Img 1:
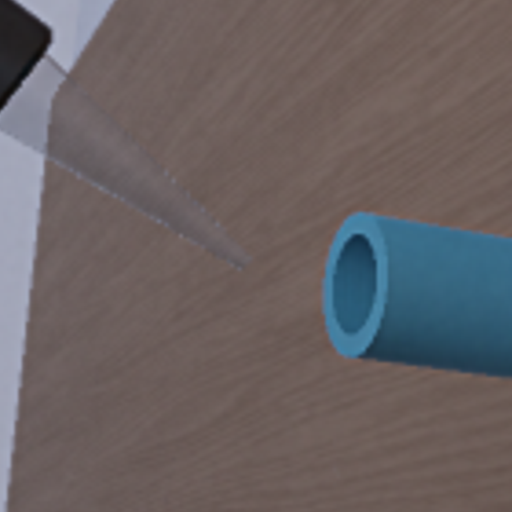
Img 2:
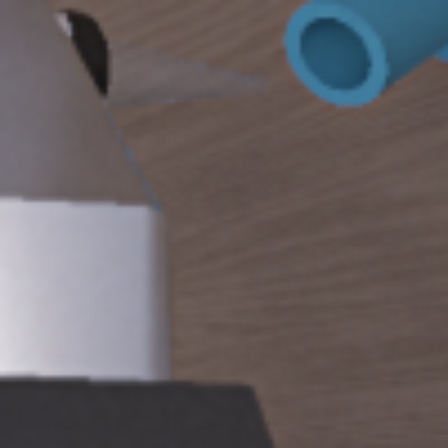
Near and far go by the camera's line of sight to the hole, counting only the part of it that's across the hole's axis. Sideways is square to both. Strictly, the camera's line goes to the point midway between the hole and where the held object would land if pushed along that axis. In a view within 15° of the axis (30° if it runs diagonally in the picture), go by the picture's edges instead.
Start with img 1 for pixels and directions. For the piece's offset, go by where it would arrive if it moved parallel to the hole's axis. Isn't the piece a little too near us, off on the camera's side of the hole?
No

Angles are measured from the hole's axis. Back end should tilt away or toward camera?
toward

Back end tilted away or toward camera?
away

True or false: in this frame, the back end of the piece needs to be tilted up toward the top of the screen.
False

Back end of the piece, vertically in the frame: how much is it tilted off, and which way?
27°, up

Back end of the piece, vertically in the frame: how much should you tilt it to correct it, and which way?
27°, down
